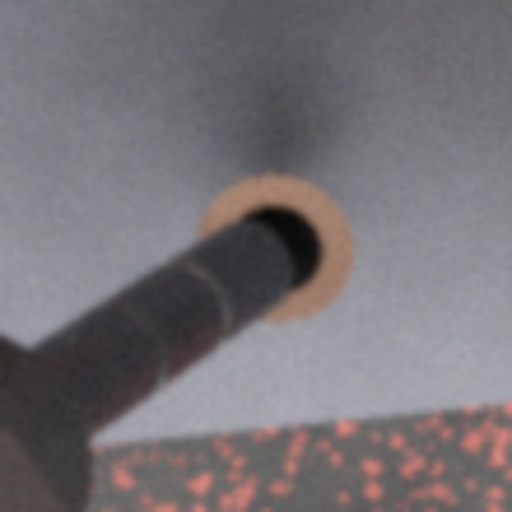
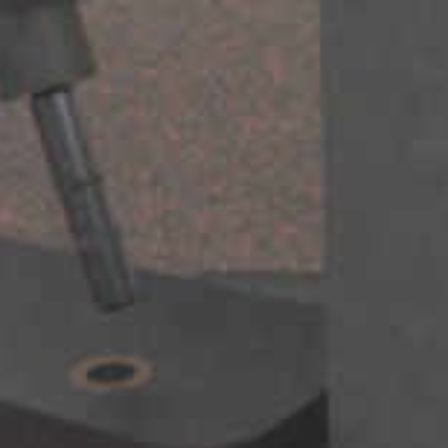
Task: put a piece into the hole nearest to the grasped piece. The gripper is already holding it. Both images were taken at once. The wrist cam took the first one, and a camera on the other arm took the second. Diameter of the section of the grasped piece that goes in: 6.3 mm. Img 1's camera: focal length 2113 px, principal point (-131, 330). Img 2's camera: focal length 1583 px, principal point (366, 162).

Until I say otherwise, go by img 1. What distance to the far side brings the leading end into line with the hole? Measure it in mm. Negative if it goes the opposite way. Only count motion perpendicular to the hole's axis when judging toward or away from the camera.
2.0
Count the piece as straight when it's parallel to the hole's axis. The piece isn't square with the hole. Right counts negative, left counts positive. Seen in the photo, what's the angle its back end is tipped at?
18°
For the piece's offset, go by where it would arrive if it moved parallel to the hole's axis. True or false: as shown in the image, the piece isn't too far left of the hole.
False
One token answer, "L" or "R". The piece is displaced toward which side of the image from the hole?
L
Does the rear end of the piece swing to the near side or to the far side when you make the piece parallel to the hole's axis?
Near side
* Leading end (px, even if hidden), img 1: (255, 261)
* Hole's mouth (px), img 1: (274, 249)
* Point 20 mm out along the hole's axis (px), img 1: (229, 358)
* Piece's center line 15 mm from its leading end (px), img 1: (135, 342)
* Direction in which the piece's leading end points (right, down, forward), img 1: [0.61, -0.35, 0.71]
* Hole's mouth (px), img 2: (111, 373)
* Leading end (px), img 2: (119, 307)
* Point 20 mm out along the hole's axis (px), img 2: (101, 231)
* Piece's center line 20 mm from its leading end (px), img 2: (73, 162)
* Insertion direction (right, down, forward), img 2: [0.01, 0.95, 0.30]
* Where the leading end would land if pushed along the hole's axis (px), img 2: (123, 367)
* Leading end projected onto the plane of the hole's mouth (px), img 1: (274, 219)
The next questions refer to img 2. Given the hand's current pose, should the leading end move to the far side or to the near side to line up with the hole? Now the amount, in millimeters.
1.4 mm to the near side
